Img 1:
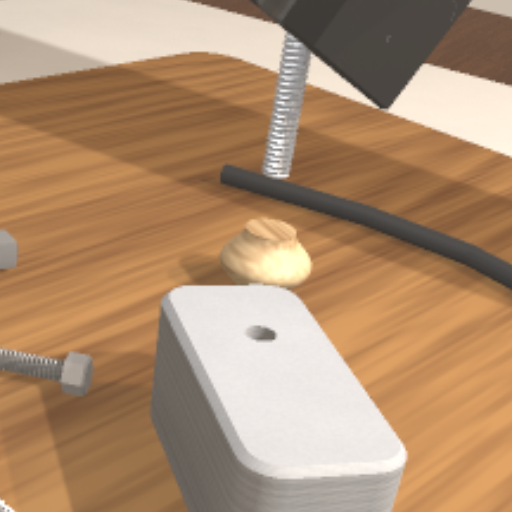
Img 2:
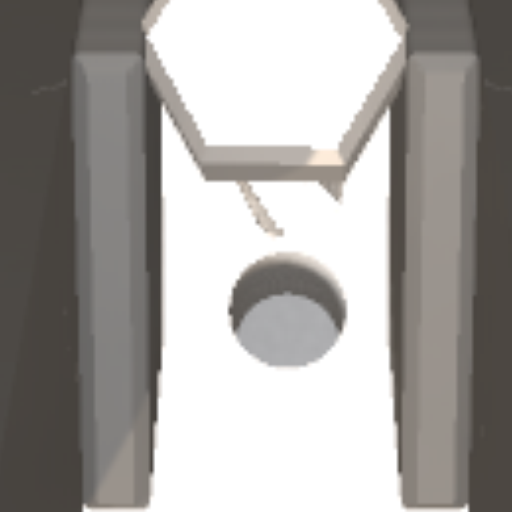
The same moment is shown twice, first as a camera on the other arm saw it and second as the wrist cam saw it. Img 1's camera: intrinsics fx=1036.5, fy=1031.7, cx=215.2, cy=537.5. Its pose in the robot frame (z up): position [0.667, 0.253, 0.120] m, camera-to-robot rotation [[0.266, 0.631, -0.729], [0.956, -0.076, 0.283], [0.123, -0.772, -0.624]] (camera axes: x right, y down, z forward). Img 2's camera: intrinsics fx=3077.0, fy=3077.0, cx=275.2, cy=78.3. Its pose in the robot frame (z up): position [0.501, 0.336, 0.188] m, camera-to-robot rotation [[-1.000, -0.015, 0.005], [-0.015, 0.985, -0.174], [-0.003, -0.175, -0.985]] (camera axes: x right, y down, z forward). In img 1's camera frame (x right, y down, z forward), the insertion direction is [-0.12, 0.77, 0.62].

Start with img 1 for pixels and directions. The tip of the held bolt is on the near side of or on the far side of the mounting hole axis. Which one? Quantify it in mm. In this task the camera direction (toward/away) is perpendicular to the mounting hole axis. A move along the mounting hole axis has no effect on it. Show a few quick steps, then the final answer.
Leading end at (275, 173), mounting hole at (260, 333)
Gap along the axis ≈ 30.8 mm
Pushed straight in, it lands at (249, 334)
Its miss has a component of 2.3 px to the near side
Scale that way ≈ 2.45 px/mm
Offset = 2.3 / 2.45 = 0.9 mm
Answer: near side, 0.9 mm

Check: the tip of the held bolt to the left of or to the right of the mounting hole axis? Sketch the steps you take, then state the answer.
Leading end at (275, 173), mounting hole at (260, 333)
Gap along the axis ≈ 30.8 mm
Pushed straight in, it lands at (249, 334)
Its miss has a component of 11.0 px left
Scale that way ≈ 5.27 px/mm
Offset = 11.0 / 5.27 = 2.1 mm
Answer: left
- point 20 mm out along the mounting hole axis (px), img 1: (277, 233)
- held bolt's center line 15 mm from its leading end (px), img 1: (291, 82)
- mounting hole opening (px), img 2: (287, 310)
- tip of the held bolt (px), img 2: (286, 182)
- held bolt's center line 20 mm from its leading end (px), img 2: (280, 111)
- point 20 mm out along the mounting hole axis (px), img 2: (288, 266)
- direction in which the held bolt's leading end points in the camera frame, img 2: [0.01, 0.16, 0.99]
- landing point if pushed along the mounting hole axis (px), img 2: (286, 266)

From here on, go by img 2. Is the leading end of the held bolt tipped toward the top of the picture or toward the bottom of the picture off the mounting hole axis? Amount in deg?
up, 1°
